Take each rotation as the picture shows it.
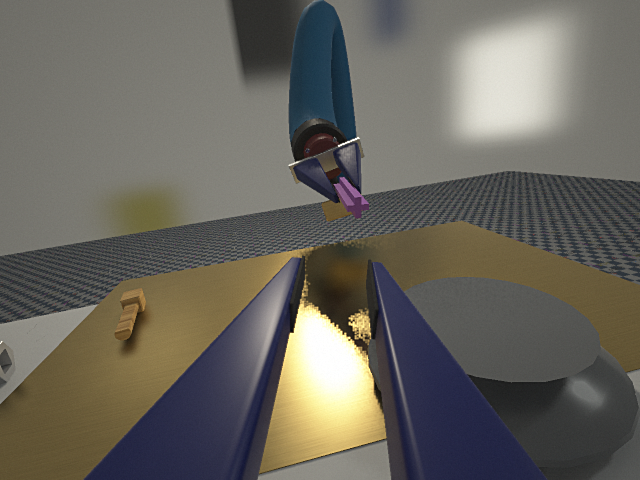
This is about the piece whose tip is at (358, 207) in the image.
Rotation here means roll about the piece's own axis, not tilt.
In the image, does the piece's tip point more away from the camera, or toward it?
Toward
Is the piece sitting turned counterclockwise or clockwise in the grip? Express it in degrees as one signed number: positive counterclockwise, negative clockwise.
-16
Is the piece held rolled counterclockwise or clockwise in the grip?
Clockwise
